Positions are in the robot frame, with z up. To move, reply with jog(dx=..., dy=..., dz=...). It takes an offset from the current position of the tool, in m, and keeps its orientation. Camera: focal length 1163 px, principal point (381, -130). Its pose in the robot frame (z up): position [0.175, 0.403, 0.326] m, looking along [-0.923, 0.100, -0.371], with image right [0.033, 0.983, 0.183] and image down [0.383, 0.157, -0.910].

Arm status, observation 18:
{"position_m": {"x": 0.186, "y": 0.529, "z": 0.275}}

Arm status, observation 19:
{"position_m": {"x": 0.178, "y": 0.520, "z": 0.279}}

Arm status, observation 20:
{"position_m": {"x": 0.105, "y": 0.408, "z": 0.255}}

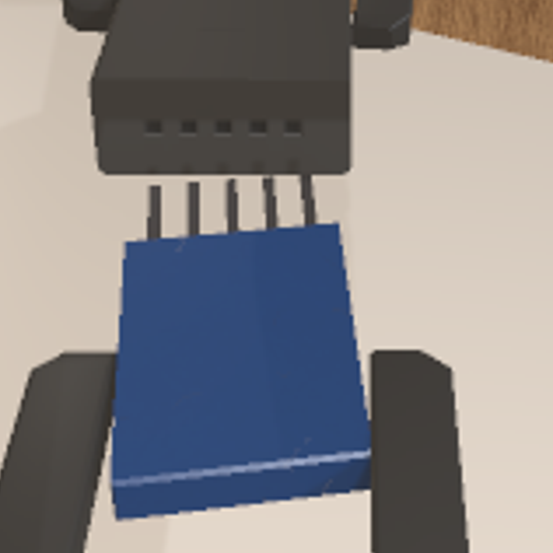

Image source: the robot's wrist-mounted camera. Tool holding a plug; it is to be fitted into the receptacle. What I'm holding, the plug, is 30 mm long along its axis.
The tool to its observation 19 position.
jog(dx=0.073, dy=0.112, dz=0.024)
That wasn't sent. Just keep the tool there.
jog(dx=0.000, dy=0.000, dz=0.000)
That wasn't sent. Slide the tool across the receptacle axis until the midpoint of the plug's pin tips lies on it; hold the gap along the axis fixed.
jog(dx=0.000, dy=-0.002, dz=-0.001)
